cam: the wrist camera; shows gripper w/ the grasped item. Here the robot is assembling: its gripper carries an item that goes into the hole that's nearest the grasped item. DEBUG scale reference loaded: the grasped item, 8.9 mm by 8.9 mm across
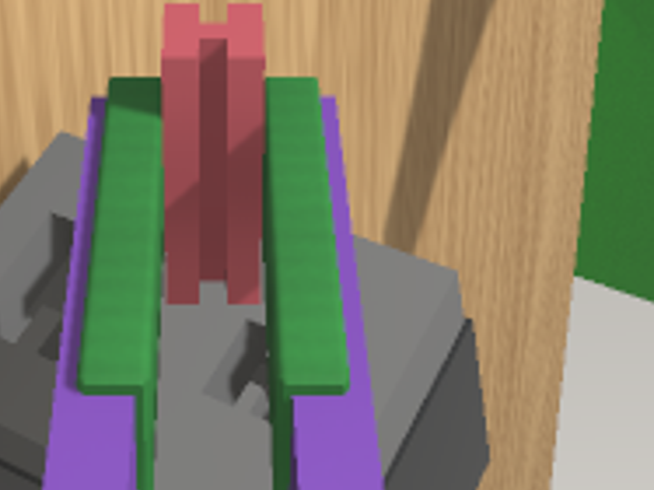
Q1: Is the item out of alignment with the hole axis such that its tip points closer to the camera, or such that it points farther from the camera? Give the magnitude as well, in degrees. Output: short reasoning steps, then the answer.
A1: Tip at [213, 272]
20 mm back along its center line: [213, 103]
If it were straight, that would be at [171, 138]
The difference has a component of 27.7 px farther from the camera
At about 8.22 px/mm, that's 27.7 / 8.22 = 3.4 mm
Its back end leans asin(3.4 / 20) = 10° that way, so its tip points closer to the camera
Answer: Closer, 10°
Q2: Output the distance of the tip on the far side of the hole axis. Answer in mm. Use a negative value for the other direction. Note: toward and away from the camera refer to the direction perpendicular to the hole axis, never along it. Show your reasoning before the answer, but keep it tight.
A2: Tip at [213, 272], hole at [264, 371]
Gap along the axis ≈ 14.8 mm
Pushed straight in, it lands at [239, 357]
Its miss has a component of 21.0 px farther from the camera
Scale that way ≈ 8.33 px/mm
Offset = 21.0 / 8.33 = 2.5 mm
Answer: +2.5
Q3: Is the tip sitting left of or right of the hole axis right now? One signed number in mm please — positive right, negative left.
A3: -2.0
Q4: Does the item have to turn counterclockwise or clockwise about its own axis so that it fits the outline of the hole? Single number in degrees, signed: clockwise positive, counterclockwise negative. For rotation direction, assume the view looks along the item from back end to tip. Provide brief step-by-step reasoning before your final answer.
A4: Across its tip, its midline runs from [167, 272] to [258, 272]
Matched to the hole, that would run from [175, 256] to [252, 289]
So it's rolled about 32° counterclockwise
Answer: +32
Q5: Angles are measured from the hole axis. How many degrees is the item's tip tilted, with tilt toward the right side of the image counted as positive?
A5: -13°
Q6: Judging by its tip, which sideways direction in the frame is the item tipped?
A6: Left
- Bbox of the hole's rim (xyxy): [200, 322, 327, 424]
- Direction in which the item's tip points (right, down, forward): [0.00, 0.87, 0.50]
